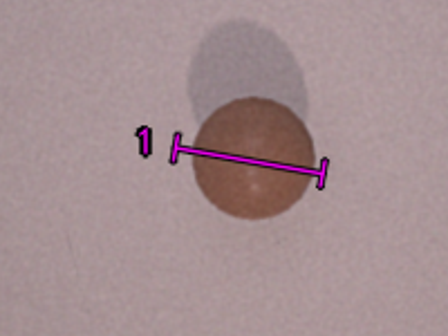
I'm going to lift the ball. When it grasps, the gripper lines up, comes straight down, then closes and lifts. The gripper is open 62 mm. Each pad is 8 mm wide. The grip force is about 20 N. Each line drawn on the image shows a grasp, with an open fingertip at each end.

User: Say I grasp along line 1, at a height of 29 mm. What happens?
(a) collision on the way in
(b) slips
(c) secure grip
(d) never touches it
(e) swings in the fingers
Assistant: c
